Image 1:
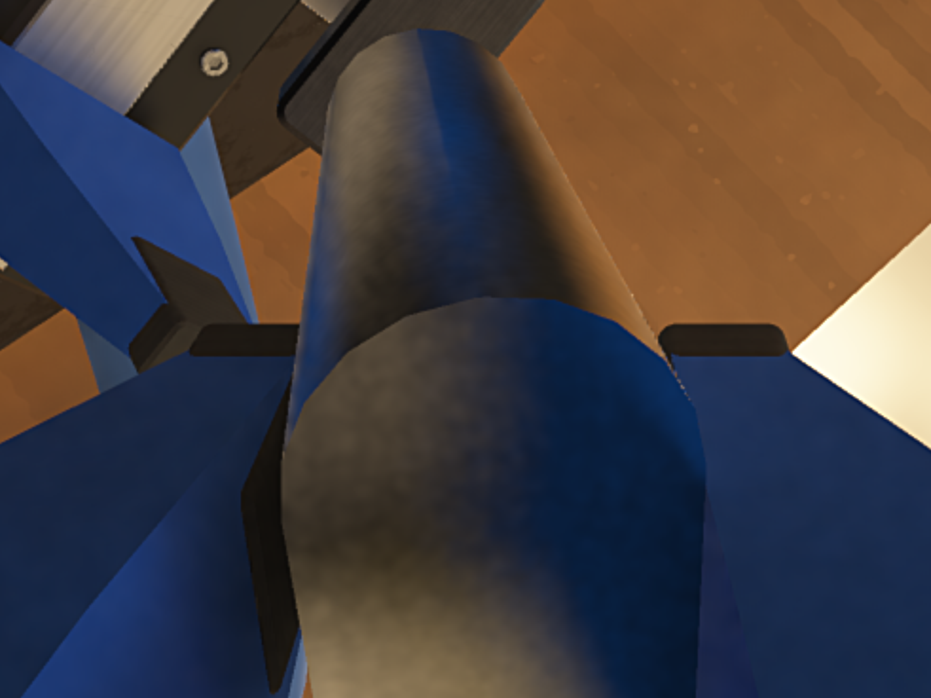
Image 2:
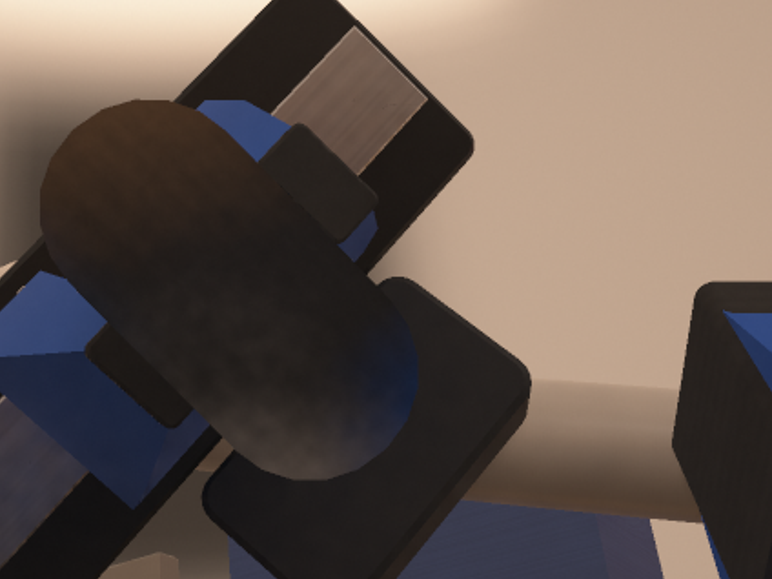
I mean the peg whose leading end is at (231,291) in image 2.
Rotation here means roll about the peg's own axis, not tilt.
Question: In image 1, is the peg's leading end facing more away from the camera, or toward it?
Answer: Away
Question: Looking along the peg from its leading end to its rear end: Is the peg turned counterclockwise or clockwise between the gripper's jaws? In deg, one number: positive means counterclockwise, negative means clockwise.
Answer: -3.1
